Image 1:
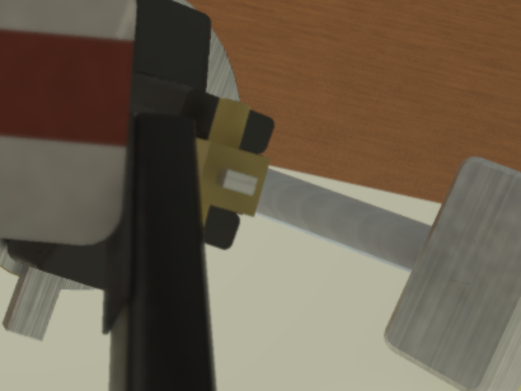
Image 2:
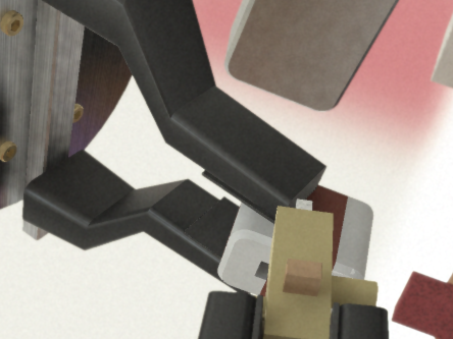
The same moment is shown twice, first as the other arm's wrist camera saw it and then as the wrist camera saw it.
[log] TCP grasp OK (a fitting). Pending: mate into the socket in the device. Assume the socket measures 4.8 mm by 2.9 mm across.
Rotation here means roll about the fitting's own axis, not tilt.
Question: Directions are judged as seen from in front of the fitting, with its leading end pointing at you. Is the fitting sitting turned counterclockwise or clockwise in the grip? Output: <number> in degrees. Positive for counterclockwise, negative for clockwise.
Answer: 4

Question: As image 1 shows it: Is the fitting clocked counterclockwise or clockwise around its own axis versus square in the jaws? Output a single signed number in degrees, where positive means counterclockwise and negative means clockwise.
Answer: 4
